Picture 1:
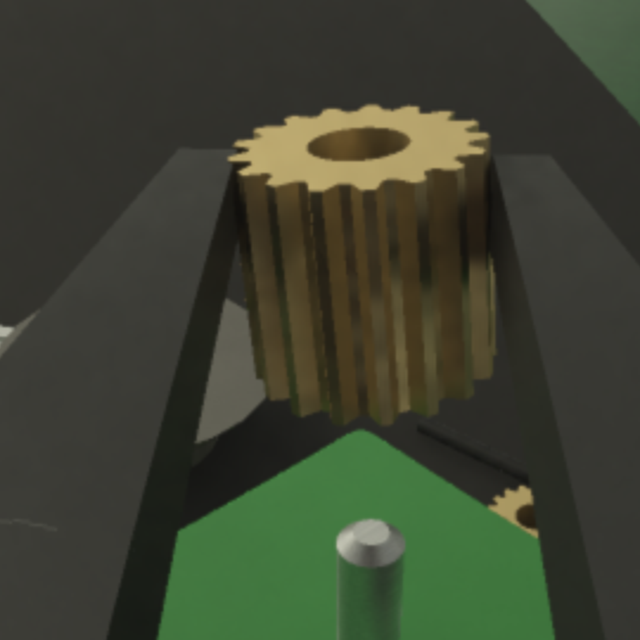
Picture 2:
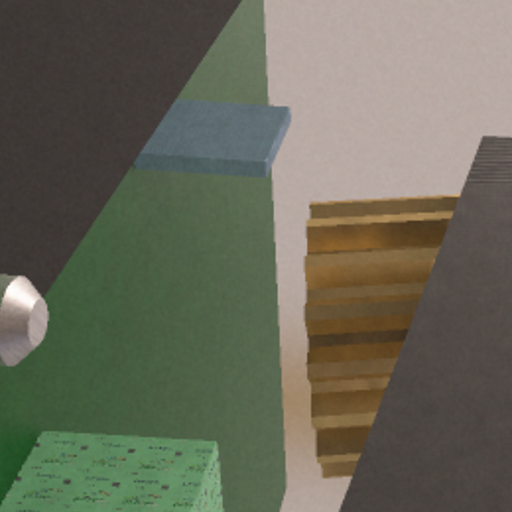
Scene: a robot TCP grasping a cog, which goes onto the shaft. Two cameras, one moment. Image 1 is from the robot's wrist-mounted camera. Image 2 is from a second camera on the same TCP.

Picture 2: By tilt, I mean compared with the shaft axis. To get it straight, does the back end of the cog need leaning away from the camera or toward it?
Toward the camera
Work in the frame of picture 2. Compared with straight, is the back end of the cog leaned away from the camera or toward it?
Away from the camera
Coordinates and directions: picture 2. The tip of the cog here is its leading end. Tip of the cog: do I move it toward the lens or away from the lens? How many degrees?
Away from the lens, 3°
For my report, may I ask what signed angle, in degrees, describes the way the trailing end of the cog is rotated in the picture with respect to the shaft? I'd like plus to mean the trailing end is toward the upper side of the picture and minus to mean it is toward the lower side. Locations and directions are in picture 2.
+7°
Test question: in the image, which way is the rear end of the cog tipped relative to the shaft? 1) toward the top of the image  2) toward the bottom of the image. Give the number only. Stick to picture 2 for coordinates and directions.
1
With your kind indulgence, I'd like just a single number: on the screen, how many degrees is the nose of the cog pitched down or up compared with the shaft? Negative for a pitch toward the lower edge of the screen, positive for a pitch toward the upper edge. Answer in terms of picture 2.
-7°
